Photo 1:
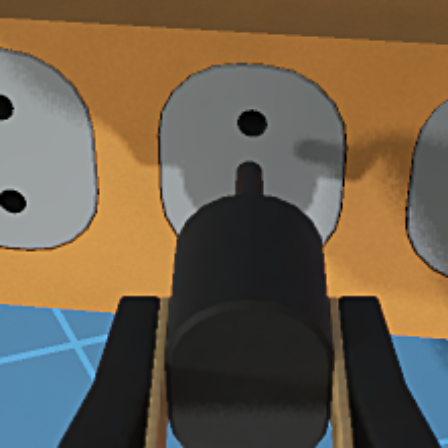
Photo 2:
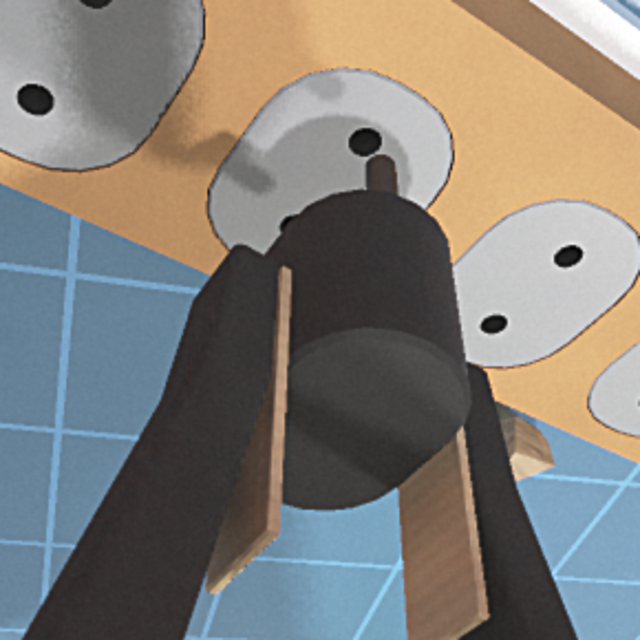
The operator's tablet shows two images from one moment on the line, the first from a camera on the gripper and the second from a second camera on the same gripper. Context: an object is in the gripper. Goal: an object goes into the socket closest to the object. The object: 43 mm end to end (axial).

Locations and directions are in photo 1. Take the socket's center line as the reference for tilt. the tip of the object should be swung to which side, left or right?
right
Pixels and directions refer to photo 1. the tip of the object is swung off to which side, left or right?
left
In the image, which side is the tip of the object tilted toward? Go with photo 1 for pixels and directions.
Left
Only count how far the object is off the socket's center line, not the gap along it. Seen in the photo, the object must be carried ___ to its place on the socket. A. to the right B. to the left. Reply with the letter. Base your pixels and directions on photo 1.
B
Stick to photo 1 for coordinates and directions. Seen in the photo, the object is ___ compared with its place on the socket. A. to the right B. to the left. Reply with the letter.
A
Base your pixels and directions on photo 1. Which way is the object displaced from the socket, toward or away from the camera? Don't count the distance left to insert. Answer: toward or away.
away
